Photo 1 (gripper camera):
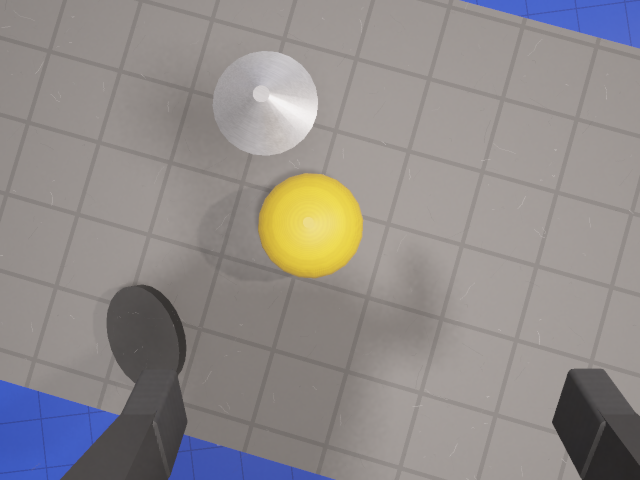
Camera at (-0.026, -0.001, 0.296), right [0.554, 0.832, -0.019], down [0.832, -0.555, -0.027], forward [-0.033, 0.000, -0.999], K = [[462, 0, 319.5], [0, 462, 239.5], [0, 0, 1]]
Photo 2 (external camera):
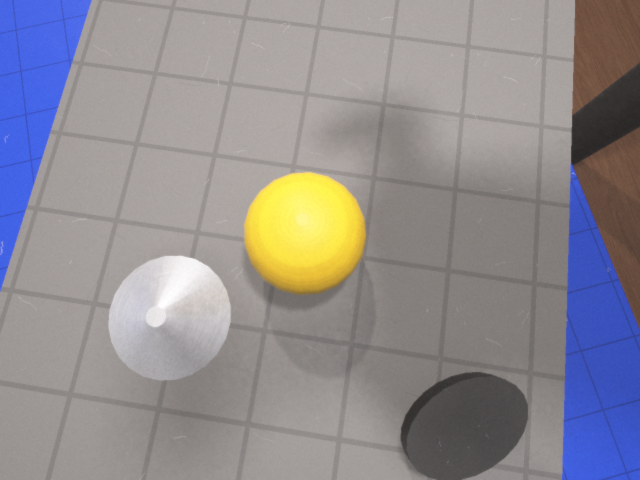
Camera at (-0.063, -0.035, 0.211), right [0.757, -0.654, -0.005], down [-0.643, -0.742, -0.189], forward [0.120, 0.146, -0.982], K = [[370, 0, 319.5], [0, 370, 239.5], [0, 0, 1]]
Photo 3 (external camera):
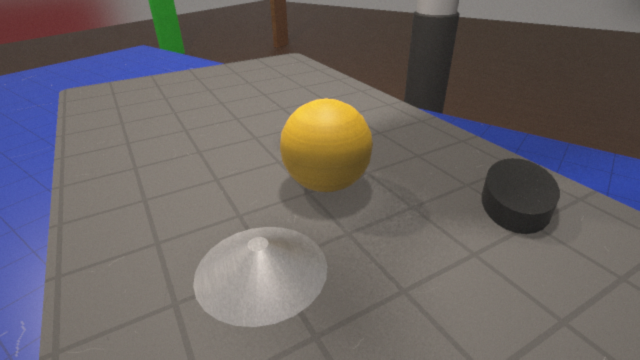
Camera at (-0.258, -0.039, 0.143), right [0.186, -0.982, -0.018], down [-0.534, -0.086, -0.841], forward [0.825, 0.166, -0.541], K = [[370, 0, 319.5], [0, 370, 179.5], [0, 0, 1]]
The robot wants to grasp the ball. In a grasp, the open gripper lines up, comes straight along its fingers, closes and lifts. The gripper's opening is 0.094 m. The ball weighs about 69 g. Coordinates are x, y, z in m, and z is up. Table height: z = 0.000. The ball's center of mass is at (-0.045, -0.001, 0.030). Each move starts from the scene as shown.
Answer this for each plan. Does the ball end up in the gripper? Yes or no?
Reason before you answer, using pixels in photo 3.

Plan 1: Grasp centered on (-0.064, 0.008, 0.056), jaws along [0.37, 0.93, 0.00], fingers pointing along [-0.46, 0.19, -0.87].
Open fingertips: (243, 104) and (378, 138)
Their height above the table: 0.056 m
Way in: clear.
The fingers overlap it by 0.008 m from their tips.
They meet a corner or a slope.
That's too steep for friction to hold.
Answer: No

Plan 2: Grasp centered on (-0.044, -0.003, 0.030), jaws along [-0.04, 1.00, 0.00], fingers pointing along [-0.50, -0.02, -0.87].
Open fingertips: (259, 141) and (401, 148)
Their height above the table: 0.030 m
Way in: clear.
The fingers overlap it by 0.029 m from their tips.
Width at the pads: 0.060 m
Once gripped, the pads press on it head-on.
Weight: about 69 g
Center of mass: (326, 146)
The pads can hold that.
Answer: Yes

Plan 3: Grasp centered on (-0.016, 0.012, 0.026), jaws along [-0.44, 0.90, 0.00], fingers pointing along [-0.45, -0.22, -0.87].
Open fingertips: (250, 140) and (374, 123)
Their height above the table: 0.026 m
Way in: clear.
The fingers overlap it by 0.009 m from their tips.
They only catch its edge, so the first finger pushes it aside.
Answer: No

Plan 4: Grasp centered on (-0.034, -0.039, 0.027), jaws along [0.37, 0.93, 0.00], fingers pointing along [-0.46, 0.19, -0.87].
Open fingertips: (325, 131) and (456, 165)
Their height above the table: 0.027 m
Way in: a finger hits the ball at (323, 113).
Answer: No

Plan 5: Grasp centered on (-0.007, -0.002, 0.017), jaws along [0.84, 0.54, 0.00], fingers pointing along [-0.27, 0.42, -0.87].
Open fingertips: (313, 116) and (365, 167)
Their height above the table: 0.017 m
Way in: a finger hits the ball at (370, 137).
Answer: No

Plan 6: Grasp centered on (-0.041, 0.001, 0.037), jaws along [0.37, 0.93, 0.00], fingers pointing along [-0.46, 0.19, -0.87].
Open fingertips: (268, 119) and (390, 151)
Their height above the table: 0.037 m
Way in: clear.
The fingers overlap it by 0.023 m from their tips.
Width at the pads: 0.058 m
Once gripped, the pads press on it about 15° from head-on.
Weight: about 69 g
Center of mass: (326, 146)
The pads can hold that.
Answer: Yes
